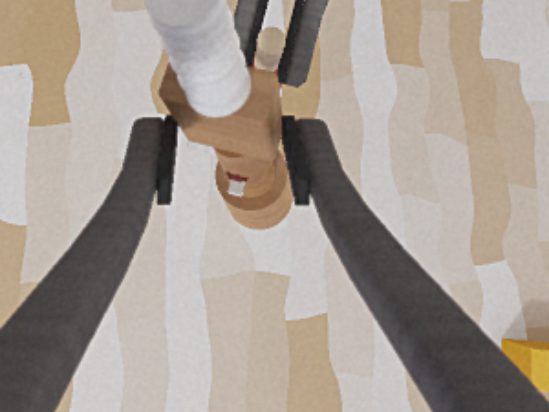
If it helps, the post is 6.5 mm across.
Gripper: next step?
Tilt the gripped piece's back end 8 degrees right and 17 degrees down in the image, pivoting on its leading end. Shift the gripped piece 3.3 mm right and 33.9 mm up in the image. Then push it straight on.

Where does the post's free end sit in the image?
[271, 40]

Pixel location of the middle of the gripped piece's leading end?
[259, 195]

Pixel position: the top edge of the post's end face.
[271, 26]

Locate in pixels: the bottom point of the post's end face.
[271, 54]

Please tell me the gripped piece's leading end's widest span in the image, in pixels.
68 px

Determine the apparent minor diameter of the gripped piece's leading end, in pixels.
66 px

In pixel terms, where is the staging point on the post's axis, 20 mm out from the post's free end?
[275, 22]

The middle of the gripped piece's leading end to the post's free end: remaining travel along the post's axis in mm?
Hard to tell from nearly end-on: roughly 0 to 8 mm. A side view would settle it.

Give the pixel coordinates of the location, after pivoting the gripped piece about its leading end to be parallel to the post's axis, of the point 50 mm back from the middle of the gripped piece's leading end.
[269, 199]

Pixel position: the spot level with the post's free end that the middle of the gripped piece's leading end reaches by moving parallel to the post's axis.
[259, 195]
